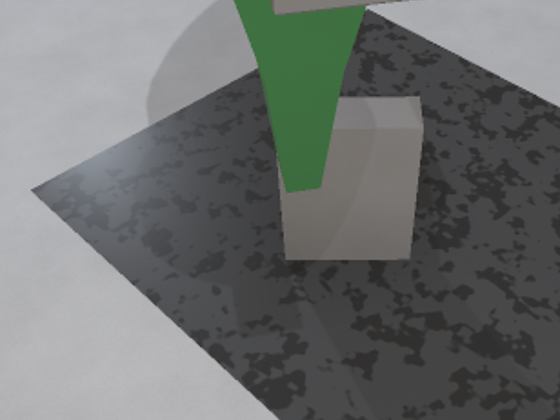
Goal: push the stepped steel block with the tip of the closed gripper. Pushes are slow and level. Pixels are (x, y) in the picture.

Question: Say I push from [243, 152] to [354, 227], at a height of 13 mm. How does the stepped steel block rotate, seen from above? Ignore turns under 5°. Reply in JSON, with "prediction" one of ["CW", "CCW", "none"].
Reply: {"prediction": "CCW"}
